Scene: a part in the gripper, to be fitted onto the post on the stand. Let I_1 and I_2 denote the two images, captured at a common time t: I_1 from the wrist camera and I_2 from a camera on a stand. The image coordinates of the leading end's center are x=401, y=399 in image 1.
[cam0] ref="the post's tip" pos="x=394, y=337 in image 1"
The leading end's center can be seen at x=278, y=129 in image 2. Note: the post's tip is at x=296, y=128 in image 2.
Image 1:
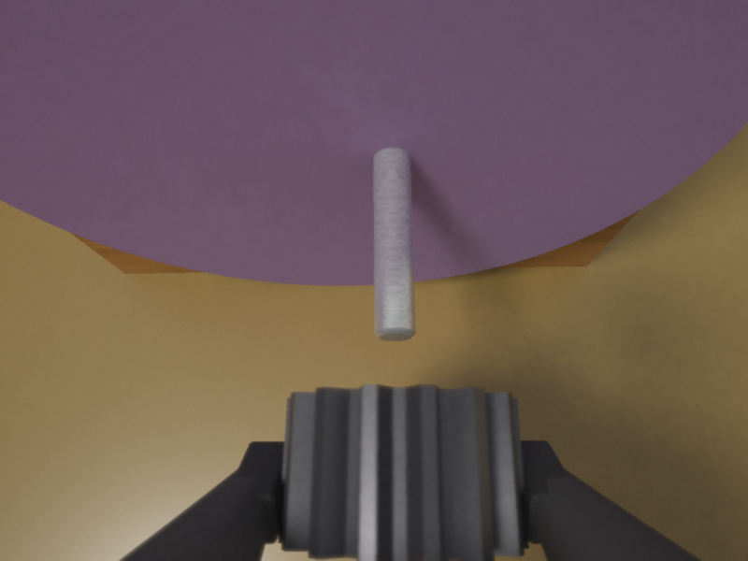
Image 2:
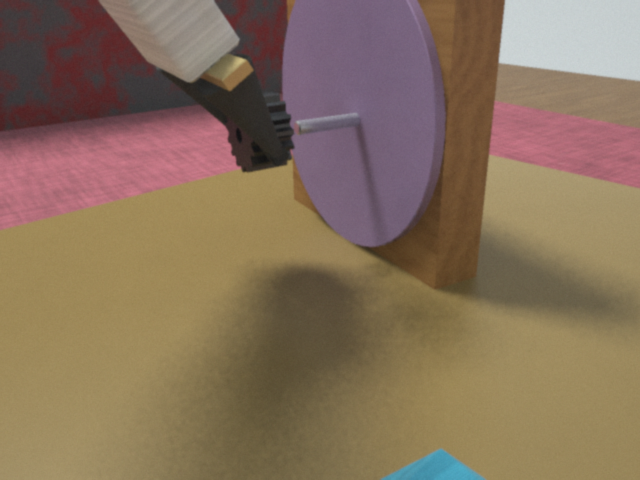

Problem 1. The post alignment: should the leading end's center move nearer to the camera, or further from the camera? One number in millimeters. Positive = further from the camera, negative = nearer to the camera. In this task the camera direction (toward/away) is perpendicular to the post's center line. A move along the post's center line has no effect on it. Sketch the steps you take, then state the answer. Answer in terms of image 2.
Image 2: leading end at x=278, y=129, post at x=296, y=128
Image 1: leading end at x=401, y=399, post at x=394, y=337
Let g be the gap along the axis, d the offset away from image 2's camera, and s the offset downward in image 2
s ≈ -0.9 mm
In image 2 it looks 9.8 mm out along the axis: 0.9 g + 0.44 d = 9.8
In image 1 it looks 0.9 mm across the axis (right is positive): -0.97 d + 0.25 s = 0.9
Solving: g = 11.5 mm, d = -1.2 mm
=> +1.2
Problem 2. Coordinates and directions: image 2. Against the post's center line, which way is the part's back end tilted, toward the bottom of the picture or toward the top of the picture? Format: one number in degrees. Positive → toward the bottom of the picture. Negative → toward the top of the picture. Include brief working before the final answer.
Leading end at x=278, y=129
20 mm back along its center line: x=243, y=134
If it were straight, that would be at x=243, y=134
The difference has a component of 0.7 px toward the bottom of the picture
At about 1.95 px/mm, that's 0.7 / 1.95 = 0.4 mm
Its back end leans asin(0.4 / 20) = 1° that way, so its leading end points toward the top of the picture
=> +1
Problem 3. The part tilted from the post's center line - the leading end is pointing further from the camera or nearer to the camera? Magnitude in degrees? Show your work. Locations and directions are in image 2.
If it were straight, the part would be seen about 66° from end-on
It's seen about 67° from end-on
Its back end leans 67 - 66 = 1° further from the camera, so its leading end points nearer to the camera
=> nearer, 1°
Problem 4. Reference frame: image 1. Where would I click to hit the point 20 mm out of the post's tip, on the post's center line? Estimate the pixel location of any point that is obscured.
x=396, y=451
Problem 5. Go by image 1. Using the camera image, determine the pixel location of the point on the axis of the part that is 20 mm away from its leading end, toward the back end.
x=401, y=525
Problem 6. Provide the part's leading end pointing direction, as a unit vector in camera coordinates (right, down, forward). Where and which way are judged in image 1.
[0.01, -0.94, 0.33]
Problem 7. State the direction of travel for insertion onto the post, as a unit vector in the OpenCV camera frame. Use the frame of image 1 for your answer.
[0.00, -0.94, 0.35]
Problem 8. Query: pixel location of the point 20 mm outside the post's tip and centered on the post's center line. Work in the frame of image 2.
x=263, y=133
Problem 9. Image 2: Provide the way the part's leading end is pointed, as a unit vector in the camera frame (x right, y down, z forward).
[0.88, -0.23, 0.42]
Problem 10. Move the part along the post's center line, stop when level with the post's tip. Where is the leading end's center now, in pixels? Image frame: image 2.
x=297, y=126
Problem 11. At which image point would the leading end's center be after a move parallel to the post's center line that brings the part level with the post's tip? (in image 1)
x=399, y=335
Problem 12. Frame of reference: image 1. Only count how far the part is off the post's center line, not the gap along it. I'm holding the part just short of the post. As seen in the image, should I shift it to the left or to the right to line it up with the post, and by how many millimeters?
To the left, 0.9 mm
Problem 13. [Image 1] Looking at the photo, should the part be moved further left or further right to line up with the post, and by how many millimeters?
Further left, 0.9 mm
